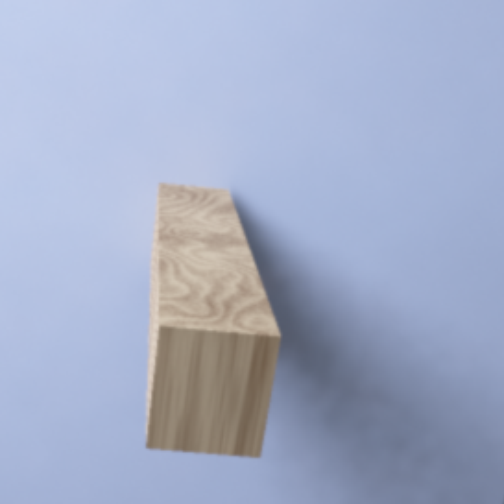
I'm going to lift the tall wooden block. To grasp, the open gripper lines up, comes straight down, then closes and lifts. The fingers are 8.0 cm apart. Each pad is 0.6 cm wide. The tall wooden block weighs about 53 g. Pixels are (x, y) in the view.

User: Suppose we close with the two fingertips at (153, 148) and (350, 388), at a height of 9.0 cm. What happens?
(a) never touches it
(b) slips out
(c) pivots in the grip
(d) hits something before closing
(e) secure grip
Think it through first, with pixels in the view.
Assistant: Way in: clear.
The fingers overlap it by 3.6 cm from their tips.
They meet a corner or a slope.
That's too steep for friction to hold.
Answer: b
